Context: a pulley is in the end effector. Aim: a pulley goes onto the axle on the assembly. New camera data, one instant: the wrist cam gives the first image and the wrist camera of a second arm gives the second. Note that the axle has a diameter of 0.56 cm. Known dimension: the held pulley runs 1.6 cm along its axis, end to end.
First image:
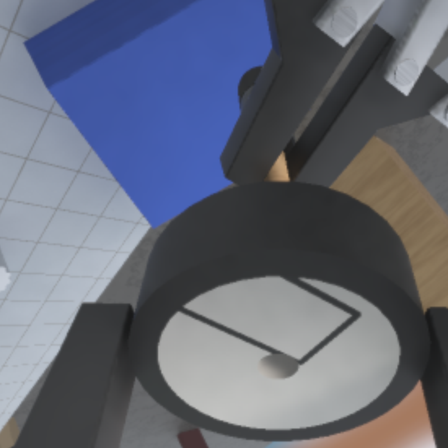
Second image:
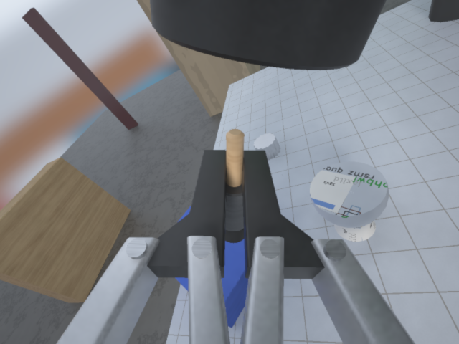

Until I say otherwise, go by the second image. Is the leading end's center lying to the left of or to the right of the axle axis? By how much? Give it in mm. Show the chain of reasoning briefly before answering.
Leading end at (255, 38), axle at (235, 131)
Gap along the axis ≈ 24.3 mm
Pushed straight on, it lands at (249, 131)
Its miss has a component of 13.7 px to the right
Scale that way ≈ 3.33 px/mm
Offset = 13.7 / 3.33 = 4.1 mm
Answer: Right, 4.1 mm
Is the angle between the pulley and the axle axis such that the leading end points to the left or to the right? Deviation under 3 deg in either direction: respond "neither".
Left
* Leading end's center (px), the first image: (277, 295)
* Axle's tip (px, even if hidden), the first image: (281, 214)
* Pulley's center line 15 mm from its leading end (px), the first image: (278, 363)
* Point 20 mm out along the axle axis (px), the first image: (293, 285)
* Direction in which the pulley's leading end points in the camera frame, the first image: [0.01, -0.76, 0.65]
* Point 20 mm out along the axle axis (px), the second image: (236, 59)
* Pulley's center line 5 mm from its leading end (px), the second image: (259, 11)
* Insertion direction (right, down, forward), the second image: [0.00, 0.76, 0.65]
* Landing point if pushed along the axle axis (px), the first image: (265, 206)
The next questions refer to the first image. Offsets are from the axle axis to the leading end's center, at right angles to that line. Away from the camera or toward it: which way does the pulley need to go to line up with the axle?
away
